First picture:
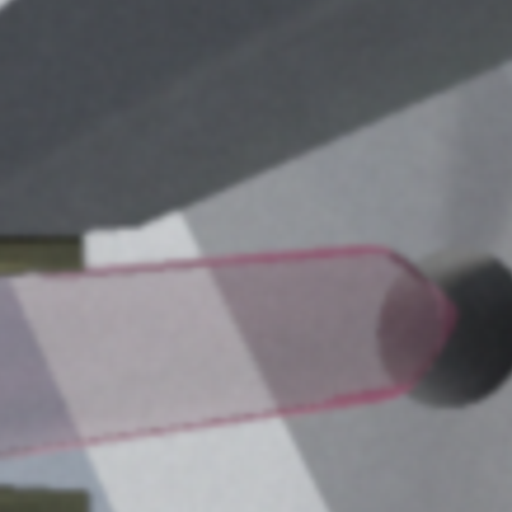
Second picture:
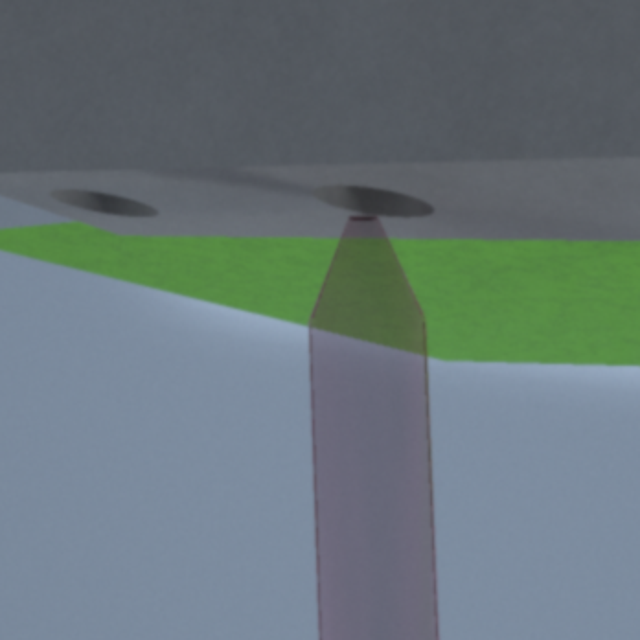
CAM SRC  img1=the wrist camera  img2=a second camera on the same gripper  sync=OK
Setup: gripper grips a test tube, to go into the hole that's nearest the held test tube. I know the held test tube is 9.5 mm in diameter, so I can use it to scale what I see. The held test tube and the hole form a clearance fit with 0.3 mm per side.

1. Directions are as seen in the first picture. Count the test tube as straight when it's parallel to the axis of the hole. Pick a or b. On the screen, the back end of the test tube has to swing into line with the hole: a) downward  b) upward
b

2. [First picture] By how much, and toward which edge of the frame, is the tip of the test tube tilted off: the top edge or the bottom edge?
9° toward the top edge

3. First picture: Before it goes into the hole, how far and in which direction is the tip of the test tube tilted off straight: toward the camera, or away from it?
4° away from the camera

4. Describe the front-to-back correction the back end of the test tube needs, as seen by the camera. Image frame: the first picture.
Leaning away from the camera
